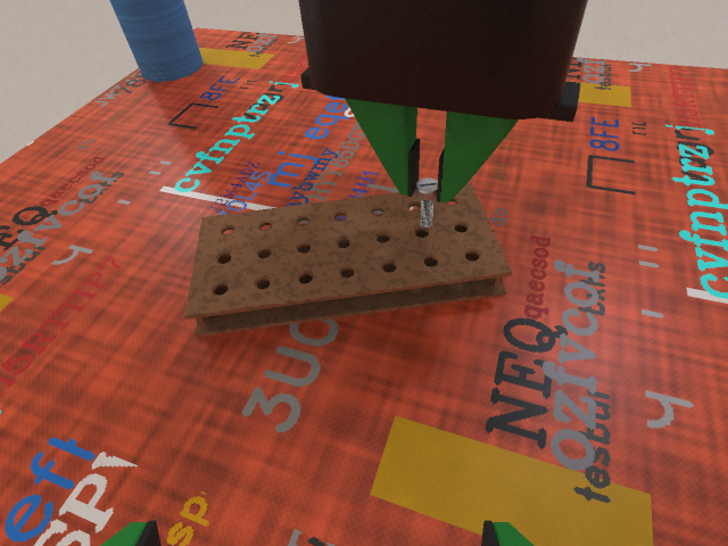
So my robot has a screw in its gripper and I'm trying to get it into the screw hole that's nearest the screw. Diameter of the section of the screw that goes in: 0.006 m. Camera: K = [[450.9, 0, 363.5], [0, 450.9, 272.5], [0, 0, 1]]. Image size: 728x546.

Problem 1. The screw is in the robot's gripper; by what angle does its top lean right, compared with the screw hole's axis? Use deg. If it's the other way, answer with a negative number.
0
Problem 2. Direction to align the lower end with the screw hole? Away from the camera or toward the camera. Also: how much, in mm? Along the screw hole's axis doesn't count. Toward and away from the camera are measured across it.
Toward, 5.4 mm
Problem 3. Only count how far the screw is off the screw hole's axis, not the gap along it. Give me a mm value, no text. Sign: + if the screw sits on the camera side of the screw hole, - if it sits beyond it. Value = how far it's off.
-5.4
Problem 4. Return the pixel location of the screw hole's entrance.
(422, 231)
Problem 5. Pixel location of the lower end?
(426, 224)
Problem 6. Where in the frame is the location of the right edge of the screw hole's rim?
(428, 231)
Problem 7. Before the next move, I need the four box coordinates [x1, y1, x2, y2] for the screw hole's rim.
[415, 227, 428, 236]
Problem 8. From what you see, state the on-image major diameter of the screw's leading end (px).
12 px
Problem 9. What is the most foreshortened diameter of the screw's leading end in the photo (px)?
8 px
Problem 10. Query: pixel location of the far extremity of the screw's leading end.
(426, 219)
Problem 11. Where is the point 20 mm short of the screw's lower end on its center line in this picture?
(427, 192)
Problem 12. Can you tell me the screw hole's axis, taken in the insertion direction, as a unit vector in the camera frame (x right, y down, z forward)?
[0.07, 0.66, 0.75]
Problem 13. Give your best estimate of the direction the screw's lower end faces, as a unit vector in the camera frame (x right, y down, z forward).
[0.07, 0.65, 0.76]
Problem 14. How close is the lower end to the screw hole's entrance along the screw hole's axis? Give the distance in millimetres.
0.2 mm
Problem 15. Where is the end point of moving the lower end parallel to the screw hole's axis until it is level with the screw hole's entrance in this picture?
(425, 224)
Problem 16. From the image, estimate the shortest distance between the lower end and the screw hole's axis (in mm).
5.7 mm
